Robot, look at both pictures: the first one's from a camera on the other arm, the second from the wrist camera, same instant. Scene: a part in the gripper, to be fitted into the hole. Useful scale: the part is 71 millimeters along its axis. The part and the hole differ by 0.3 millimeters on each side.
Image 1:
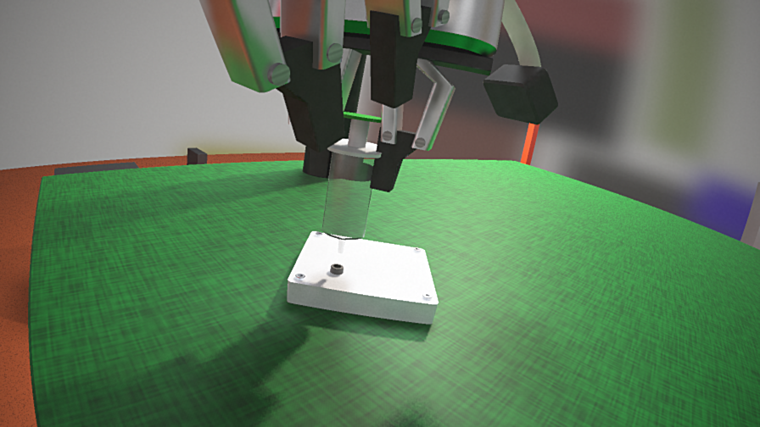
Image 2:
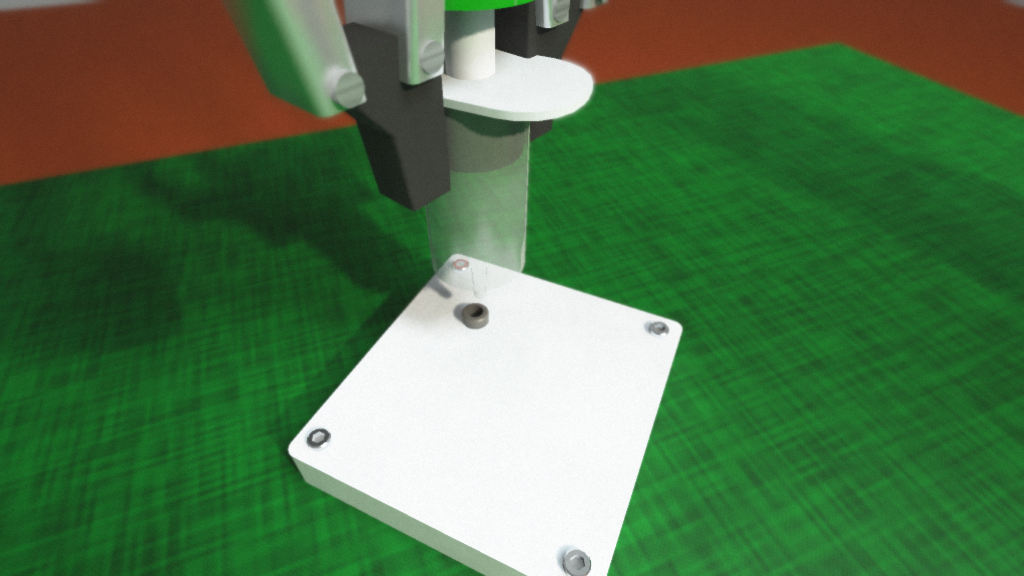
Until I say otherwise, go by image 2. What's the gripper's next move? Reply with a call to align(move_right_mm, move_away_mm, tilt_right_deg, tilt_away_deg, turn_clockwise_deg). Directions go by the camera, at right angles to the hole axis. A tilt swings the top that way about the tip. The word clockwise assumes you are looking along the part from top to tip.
align(-1.5, 1.3, 0, 0, 0)

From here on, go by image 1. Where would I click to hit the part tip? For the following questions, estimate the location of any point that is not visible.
(340,252)

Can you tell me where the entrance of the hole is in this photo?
(337,266)

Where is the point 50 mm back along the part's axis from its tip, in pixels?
(354,158)

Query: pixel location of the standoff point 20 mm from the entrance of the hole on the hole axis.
(342,231)

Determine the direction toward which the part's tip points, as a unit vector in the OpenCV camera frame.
[-0.17, 0.94, 0.30]

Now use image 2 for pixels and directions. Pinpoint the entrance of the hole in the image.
(475,311)

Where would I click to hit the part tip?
(480,294)

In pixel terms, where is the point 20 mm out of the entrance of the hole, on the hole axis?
(472,253)

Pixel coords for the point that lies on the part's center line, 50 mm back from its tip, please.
(472,104)

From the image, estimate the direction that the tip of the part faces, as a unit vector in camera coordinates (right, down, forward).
[0.00, 0.72, 0.70]

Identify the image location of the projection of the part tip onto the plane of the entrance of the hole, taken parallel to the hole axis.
(480,314)

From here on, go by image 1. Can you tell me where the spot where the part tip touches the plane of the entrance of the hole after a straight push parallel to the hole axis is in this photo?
(338,264)
